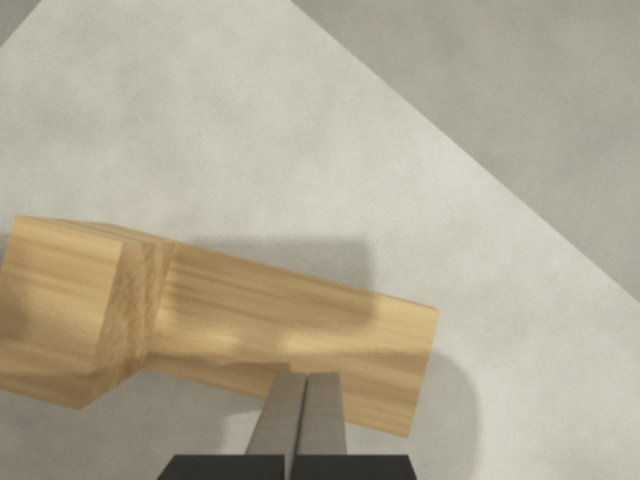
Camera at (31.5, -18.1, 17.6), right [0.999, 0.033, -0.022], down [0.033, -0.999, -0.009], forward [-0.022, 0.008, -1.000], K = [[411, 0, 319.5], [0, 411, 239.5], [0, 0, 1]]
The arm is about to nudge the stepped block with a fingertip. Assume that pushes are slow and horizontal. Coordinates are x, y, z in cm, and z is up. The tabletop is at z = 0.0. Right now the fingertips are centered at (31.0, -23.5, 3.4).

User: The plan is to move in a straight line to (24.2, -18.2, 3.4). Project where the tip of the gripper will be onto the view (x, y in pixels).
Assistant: (119, 240)

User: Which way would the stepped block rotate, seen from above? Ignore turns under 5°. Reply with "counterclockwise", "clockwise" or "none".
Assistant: counterclockwise

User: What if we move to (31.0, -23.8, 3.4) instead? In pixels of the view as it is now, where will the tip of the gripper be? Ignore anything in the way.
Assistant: (308, 410)

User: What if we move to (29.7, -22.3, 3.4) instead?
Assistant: (271, 363)

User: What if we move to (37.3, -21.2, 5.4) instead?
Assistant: (522, 355)
